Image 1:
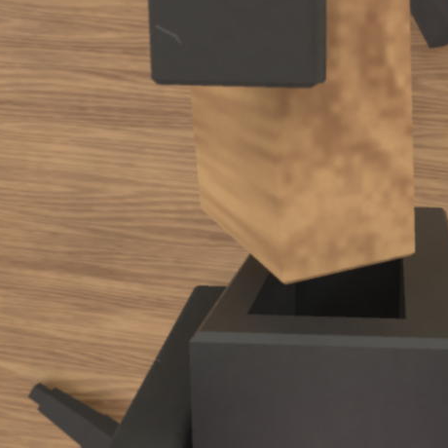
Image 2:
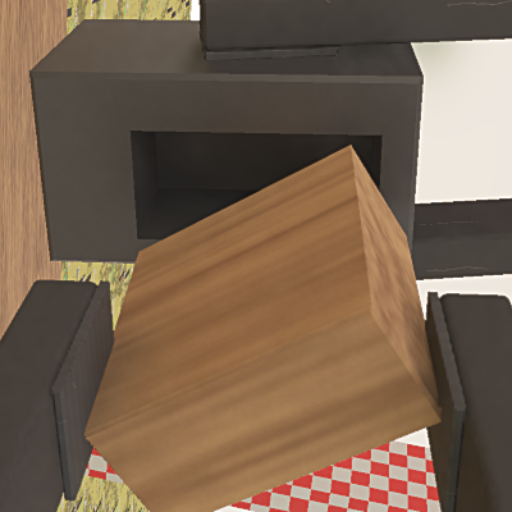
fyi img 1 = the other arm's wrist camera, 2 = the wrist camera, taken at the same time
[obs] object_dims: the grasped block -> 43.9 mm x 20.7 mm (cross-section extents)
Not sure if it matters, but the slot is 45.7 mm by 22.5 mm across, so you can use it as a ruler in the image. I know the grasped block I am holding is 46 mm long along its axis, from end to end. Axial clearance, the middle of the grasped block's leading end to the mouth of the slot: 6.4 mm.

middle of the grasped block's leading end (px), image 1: [294, 230]
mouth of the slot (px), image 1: [339, 261]
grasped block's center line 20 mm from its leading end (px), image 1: [287, 113]
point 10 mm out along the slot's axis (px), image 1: [340, 206]
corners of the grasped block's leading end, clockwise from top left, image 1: [204, 211], [299, 196], [409, 255], [285, 284]
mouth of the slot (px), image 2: [255, 189]
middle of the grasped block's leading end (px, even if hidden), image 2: [270, 242]
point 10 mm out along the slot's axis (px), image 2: [251, 214]
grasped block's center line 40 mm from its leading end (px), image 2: [261, 398]
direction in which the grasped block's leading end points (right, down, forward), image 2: [0.06, -0.41, 0.91]
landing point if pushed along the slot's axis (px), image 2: [272, 225]
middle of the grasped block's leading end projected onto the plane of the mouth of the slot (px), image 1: [294, 266]
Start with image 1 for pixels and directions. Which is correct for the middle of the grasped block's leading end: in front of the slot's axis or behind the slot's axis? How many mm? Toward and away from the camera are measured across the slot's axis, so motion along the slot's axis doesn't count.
in front, 2.3 mm
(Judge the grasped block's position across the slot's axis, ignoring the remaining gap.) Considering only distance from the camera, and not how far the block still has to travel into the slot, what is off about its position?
It is too close to the camera
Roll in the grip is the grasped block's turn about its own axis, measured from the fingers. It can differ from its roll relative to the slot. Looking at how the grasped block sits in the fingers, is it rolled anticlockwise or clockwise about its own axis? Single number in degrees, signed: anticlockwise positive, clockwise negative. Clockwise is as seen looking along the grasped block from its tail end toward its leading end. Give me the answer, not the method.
+30
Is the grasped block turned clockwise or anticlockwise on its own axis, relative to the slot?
anticlockwise
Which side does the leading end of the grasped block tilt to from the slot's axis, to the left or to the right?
right
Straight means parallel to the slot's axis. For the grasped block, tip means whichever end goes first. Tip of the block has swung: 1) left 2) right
2
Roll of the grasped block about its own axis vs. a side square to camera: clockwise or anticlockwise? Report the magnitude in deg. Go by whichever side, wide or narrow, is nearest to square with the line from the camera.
anticlockwise, 21 degrees
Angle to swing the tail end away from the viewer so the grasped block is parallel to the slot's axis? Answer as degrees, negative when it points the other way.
+1
